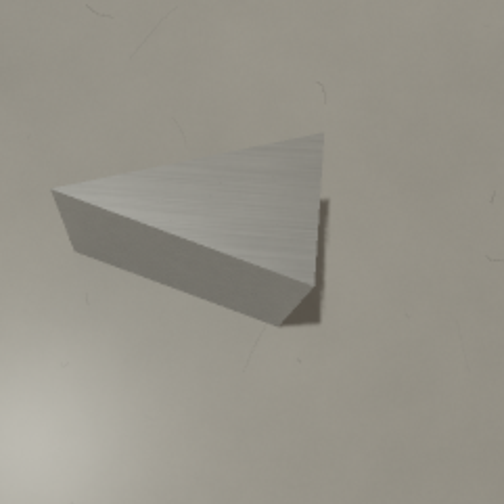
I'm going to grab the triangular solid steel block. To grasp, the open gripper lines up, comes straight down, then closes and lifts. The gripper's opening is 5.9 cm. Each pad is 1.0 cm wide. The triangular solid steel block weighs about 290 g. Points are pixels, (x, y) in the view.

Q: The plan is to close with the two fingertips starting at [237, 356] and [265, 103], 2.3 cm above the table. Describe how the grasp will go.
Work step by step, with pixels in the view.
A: Way in: clear.
The fingers overlap it by 2.2 cm from their tips.
Width at the pads: 2.5 cm
Once gripped, the pads press on it about 15° from head-on.
Weight: about 290 g
Center of mass: [220, 235], 0.7 cm horizontally from the middle of where it's gripped
The pads can hold that.
Answer: It's held firmly, and lifts cleanly.
